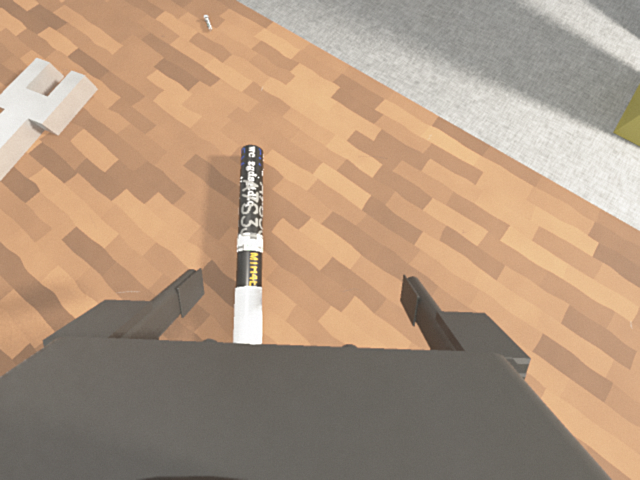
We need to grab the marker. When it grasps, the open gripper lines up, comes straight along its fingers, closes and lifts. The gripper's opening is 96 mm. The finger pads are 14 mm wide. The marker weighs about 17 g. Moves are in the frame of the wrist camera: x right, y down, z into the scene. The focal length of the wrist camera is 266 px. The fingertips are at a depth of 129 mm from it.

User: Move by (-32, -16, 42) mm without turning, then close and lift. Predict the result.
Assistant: It's held firmly, and lifts cleanly.

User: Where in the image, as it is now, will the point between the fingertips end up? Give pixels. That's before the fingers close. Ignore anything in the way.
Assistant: (256, 248)

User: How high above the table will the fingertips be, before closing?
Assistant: 11 mm

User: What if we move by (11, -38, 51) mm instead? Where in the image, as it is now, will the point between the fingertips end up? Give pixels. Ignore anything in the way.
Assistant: (322, 214)

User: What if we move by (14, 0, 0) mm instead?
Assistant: (331, 284)

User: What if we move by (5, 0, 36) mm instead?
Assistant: (314, 274)

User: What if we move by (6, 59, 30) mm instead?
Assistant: (316, 375)

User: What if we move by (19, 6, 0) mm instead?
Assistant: (340, 296)
